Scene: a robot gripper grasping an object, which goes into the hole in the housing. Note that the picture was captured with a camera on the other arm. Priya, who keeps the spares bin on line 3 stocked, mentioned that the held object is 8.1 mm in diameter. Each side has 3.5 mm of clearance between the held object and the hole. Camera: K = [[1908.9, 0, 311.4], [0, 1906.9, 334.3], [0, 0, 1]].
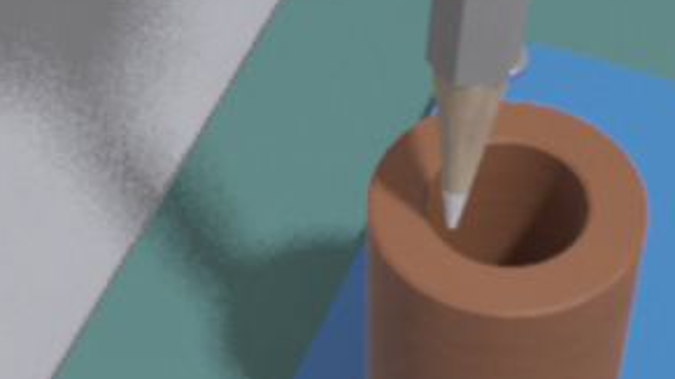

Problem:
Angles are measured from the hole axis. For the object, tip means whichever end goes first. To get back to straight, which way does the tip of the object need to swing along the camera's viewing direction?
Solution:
Away from the camera
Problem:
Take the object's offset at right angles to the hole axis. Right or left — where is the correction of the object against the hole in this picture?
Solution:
Right
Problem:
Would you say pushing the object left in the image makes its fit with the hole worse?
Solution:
Yes
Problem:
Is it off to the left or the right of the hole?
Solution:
left
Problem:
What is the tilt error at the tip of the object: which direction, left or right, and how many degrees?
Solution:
Left, 2.8°
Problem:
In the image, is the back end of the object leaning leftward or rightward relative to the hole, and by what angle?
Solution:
Rightward, 2.8°
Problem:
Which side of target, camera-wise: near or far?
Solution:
Near.
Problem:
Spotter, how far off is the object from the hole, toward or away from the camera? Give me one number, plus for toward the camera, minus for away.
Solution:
+4.5 mm
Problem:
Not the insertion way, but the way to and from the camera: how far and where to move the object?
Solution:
4.5 mm farther from the camera
